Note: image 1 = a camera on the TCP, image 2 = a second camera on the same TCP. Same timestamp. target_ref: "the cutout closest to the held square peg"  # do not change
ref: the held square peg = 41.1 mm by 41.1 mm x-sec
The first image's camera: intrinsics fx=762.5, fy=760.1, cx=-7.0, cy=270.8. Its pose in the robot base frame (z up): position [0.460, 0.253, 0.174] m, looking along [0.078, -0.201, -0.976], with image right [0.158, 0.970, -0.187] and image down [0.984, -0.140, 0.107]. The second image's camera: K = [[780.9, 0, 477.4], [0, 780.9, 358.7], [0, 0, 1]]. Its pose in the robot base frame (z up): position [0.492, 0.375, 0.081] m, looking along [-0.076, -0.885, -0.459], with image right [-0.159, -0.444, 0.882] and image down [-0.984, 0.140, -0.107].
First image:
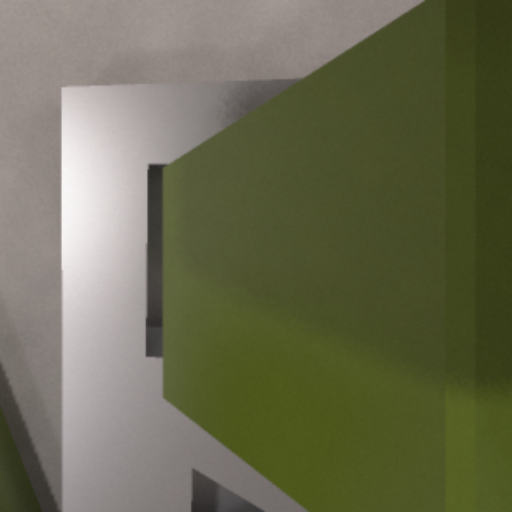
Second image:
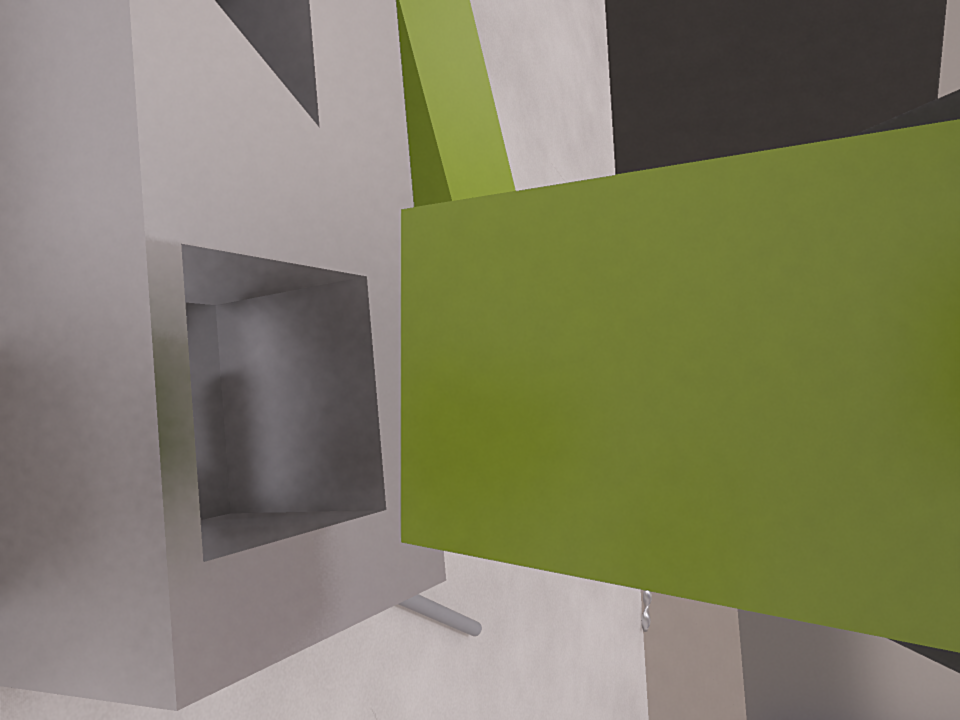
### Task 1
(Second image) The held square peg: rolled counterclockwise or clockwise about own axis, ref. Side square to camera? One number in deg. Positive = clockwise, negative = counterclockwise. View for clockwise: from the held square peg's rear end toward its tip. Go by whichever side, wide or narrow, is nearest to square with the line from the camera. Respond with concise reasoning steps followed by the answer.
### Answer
Across its tip, its midline runs from [492, 239] to [492, 506]
Square to the camera, that would run from [494, 240] to [490, 507]
So it's rolled about 1° counterclockwise
=> -1

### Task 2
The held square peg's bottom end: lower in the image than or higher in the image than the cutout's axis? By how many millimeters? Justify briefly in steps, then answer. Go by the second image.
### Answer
Tip at [492, 373], cutout at [298, 395]
Gap along the axis ≈ 36.3 mm
Pushed straight in, it lands at [298, 394]
Its miss has a component of 0.9 px up in the image
Scale that way ≈ 6.01 px/mm
Offset = 0.9 / 6.01 = 0.1 mm
=> higher, 0.1 mm

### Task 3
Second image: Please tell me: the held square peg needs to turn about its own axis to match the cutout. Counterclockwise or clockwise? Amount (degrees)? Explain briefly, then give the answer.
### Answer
Across its tip, its midline runs from [492, 239] to [492, 506]
Matched to the cutout, that would run from [492, 239] to [492, 506]
So it's rolled about 0°
=> 0°

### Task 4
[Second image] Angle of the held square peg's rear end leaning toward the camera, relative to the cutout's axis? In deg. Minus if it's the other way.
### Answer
10

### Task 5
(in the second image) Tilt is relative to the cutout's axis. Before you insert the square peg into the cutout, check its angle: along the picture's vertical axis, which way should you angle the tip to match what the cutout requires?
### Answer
Down

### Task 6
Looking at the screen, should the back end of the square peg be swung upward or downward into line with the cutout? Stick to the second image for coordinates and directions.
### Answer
upward
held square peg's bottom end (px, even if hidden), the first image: [276, 282]
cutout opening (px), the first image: [248, 262]
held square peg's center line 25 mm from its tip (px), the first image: [337, 285]
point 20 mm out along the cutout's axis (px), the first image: [262, 272]
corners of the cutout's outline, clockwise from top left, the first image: [147, 164], [359, 160], [351, 363], [145, 357]
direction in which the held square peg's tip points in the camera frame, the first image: [0.01, 0.00, 1.00]
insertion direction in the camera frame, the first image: [0.19, -0.11, 0.98]
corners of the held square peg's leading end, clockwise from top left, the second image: [400, 221], [562, 254], [562, 489], [400, 529]
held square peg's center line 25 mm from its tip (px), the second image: [652, 375]
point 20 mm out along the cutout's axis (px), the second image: [398, 384]
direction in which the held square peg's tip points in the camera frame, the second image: [-0.79, 0.00, 0.61]
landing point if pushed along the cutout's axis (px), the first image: [248, 263]

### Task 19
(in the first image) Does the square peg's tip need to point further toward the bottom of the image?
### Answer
No

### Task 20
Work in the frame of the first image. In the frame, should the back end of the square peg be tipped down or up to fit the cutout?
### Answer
down
